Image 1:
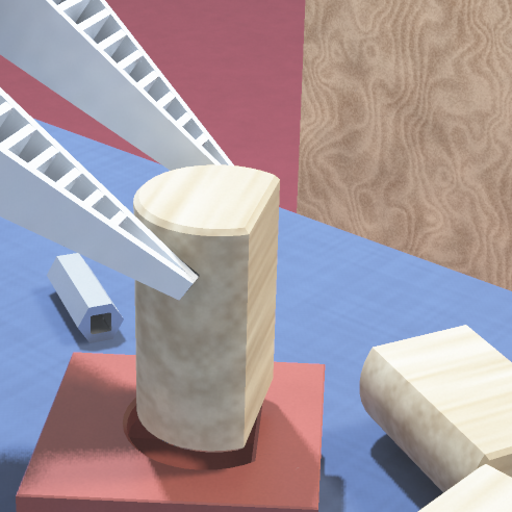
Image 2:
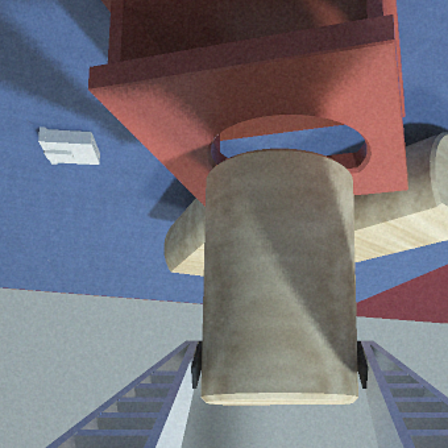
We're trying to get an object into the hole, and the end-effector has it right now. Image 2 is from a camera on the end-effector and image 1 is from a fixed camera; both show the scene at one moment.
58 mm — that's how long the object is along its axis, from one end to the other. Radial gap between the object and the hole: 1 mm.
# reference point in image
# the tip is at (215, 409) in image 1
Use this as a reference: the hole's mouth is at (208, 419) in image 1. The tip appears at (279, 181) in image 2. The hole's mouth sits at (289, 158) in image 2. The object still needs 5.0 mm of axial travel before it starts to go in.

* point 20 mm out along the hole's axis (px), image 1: (209, 349)
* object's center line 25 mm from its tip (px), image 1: (216, 320)
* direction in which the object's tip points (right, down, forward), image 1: [-0.06, 0.91, 0.41]
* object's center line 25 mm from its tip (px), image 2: (279, 273)
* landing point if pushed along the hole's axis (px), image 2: (279, 163)
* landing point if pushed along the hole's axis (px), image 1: (215, 426)
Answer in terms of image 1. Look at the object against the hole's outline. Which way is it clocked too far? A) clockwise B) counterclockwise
A
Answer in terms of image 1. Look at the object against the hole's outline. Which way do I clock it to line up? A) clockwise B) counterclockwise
B
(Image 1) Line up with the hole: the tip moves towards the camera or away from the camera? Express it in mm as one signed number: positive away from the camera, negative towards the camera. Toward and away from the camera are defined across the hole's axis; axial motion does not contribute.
+3.2
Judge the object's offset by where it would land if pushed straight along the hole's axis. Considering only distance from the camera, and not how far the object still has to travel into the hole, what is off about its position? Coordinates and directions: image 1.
It is too close to the camera
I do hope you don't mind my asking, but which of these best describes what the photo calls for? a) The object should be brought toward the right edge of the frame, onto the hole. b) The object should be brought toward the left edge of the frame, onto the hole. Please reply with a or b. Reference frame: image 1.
b
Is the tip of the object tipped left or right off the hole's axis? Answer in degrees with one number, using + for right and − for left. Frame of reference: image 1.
0
